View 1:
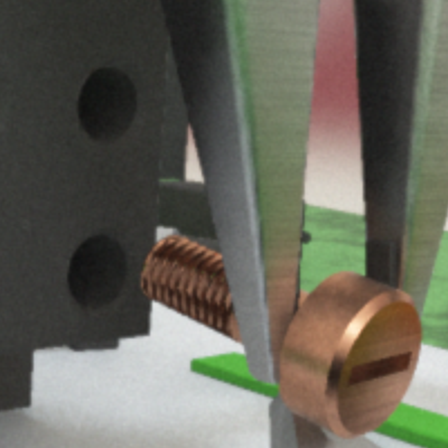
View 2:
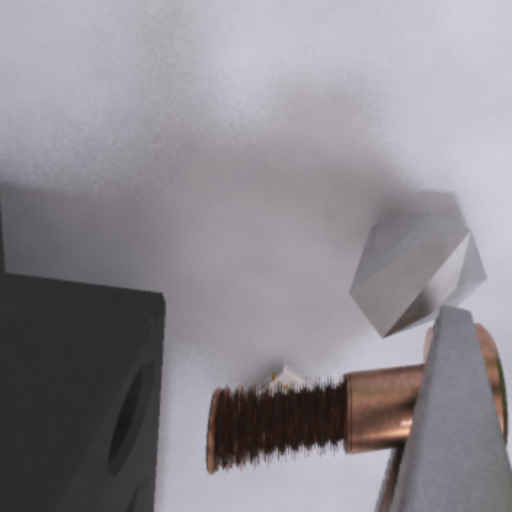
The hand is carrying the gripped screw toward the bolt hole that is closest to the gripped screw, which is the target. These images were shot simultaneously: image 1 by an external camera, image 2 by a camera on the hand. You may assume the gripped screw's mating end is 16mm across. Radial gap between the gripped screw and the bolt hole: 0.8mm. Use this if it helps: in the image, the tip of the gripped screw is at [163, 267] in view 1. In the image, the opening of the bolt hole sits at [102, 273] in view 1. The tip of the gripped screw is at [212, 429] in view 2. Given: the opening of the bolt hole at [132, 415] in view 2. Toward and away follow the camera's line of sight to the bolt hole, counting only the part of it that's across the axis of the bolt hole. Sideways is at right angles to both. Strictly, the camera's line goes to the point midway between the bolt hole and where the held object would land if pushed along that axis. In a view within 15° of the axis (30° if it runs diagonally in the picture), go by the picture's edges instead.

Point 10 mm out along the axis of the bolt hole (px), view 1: [130, 281]
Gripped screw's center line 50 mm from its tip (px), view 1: [347, 352]
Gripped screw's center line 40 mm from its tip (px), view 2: [410, 404]
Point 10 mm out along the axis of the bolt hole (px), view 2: [184, 420]
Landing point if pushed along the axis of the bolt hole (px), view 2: [123, 421]
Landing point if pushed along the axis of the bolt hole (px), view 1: [117, 254]
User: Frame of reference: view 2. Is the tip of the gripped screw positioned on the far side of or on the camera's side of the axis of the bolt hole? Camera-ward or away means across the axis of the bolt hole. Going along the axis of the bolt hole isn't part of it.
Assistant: Camera's side
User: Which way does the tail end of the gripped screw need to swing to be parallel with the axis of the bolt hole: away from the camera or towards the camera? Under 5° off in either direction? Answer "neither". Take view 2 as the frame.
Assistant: neither
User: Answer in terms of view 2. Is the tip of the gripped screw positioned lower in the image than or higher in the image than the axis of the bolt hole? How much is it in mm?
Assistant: Lower, 1.2 mm
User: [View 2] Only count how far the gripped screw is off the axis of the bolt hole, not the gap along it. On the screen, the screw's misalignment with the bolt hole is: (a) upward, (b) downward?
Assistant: (b) downward
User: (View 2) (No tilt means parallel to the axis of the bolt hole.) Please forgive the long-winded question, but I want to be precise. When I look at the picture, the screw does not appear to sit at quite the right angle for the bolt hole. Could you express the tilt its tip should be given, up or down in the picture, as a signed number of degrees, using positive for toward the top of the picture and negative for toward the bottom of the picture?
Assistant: +11.8°
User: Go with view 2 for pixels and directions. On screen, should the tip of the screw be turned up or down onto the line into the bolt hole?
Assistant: up
